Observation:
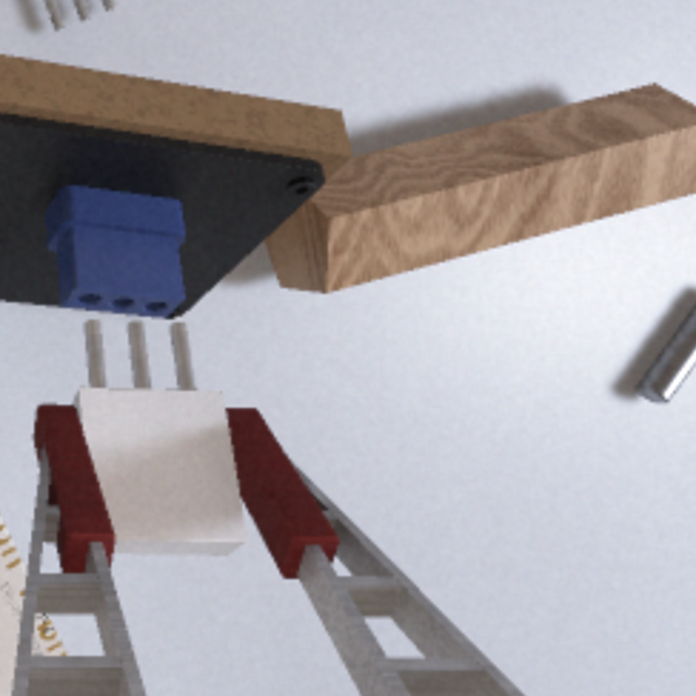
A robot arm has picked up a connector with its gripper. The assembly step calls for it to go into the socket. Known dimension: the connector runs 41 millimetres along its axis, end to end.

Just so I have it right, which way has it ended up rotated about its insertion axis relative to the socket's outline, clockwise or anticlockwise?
Anticlockwise
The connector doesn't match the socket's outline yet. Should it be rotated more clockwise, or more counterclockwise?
It should be rotated more clockwise.
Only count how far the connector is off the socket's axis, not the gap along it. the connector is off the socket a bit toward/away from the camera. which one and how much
toward, 30 mm
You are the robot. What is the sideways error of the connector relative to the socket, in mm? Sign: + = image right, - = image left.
+2 mm
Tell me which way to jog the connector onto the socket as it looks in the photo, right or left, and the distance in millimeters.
Left, 2 millimeters
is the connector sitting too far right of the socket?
yes
